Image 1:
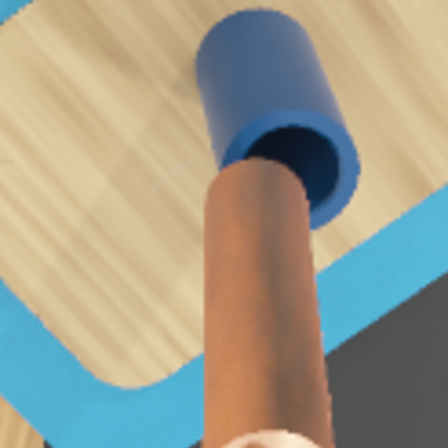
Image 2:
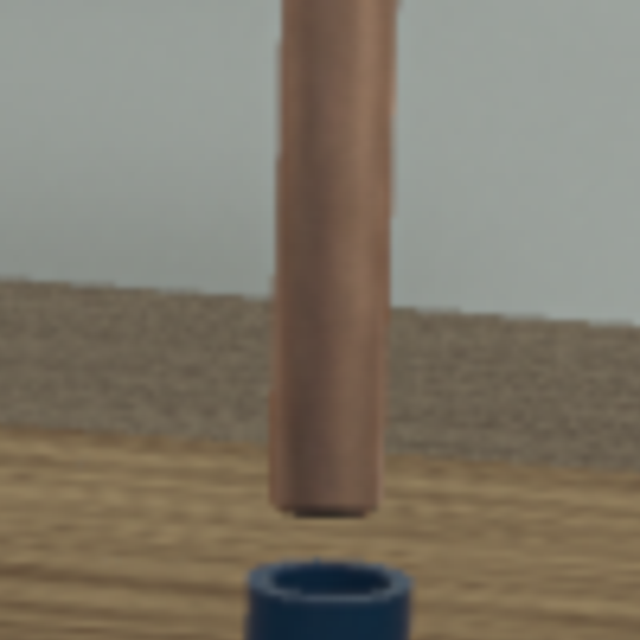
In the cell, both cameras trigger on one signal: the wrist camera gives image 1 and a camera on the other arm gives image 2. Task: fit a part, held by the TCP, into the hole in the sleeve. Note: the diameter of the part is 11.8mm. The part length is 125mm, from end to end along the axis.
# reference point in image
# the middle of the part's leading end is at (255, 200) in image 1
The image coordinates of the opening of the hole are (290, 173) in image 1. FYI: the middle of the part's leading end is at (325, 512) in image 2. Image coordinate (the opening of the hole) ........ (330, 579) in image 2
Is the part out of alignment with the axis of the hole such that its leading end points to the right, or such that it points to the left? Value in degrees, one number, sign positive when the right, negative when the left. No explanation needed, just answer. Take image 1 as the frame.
5
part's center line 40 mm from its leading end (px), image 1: (265, 390)
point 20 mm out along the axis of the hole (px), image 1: (315, 252)
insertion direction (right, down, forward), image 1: [-0.13, -0.42, 0.90]
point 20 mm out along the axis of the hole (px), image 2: (338, 387)
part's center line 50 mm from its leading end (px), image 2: (339, 25)
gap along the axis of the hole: 5.8 mm
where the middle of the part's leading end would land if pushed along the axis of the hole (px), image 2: (322, 567)
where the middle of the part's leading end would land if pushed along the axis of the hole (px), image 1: (249, 178)
